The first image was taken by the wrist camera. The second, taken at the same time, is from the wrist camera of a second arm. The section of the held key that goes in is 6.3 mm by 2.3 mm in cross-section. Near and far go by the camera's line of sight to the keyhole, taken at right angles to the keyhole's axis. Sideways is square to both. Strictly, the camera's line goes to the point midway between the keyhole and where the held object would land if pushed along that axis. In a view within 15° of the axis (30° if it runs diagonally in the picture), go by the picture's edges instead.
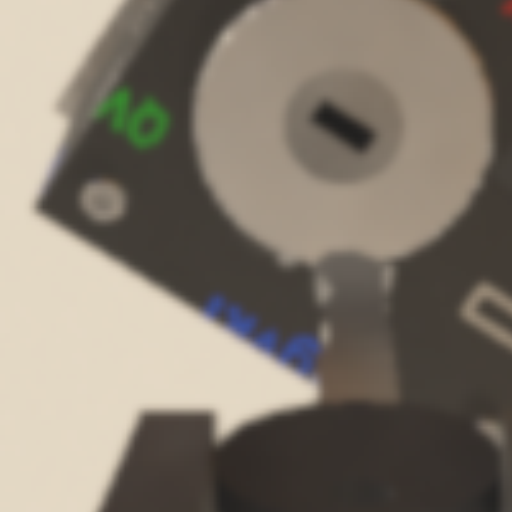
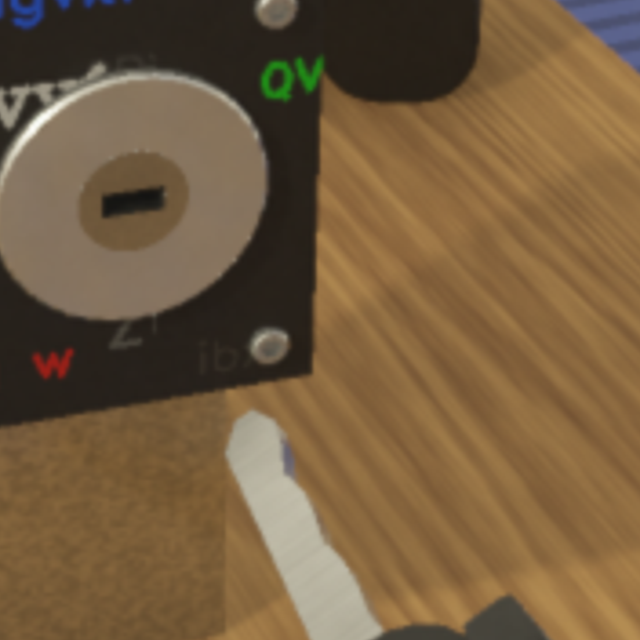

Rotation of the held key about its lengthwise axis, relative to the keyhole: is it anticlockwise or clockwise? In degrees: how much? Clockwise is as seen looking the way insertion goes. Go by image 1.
34° anticlockwise
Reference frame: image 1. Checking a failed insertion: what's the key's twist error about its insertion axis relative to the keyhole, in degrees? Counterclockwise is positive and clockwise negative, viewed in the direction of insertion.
34°
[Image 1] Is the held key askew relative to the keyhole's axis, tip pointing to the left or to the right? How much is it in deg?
1° left
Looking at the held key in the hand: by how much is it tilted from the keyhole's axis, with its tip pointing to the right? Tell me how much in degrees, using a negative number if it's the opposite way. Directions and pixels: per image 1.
-1
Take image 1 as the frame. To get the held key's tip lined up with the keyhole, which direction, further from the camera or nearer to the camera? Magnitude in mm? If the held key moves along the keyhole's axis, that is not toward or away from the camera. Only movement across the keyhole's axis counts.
0 mm
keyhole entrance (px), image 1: (343,126)
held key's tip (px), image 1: (342,262)
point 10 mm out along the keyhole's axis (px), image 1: (343,155)
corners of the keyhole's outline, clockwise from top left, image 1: (323,96), (379,133), (363,156), (307,120)
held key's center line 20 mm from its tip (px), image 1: (349,350)
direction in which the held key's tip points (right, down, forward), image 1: [-0.03, -0.32, 0.95]
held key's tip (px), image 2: (250,422)
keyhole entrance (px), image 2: (133,201)
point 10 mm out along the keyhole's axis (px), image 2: (158,249)
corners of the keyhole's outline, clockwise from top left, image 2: (102,194), (164,185), (164,208), (102,218)
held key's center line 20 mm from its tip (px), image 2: (314,557)
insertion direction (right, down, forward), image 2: [-0.31, -0.47, 0.83]
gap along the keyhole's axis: 41 mm
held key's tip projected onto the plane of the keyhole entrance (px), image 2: (134,203)
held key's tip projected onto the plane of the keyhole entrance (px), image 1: (343,124)
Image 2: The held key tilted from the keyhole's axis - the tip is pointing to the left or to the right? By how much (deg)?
1° right
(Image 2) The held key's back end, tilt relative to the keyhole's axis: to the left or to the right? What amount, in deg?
1° left
